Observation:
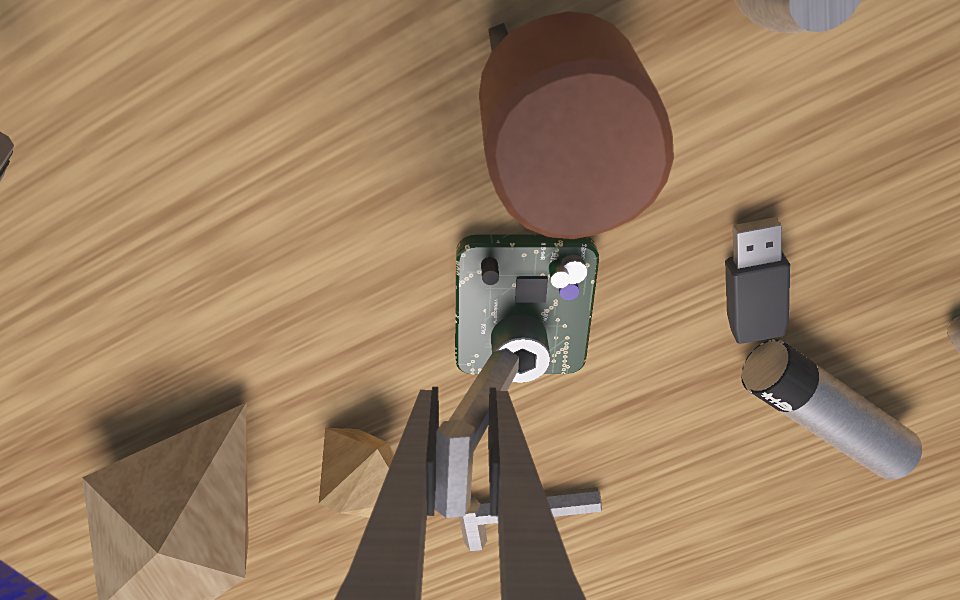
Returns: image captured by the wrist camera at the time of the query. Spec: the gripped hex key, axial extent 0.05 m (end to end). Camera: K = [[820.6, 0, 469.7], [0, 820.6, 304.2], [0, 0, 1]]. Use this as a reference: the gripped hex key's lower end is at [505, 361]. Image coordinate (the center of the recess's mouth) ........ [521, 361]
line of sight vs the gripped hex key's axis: 28 degrees
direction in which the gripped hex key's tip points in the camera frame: [0.28, -0.34, 0.90]
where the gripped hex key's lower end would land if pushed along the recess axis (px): [504, 343]
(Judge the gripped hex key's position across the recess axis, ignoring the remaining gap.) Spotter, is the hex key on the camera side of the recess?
Yes
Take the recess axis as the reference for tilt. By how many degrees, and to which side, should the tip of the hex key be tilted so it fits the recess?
16° to the left
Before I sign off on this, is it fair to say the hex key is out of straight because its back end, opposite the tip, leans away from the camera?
No
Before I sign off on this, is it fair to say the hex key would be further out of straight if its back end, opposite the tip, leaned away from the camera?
No
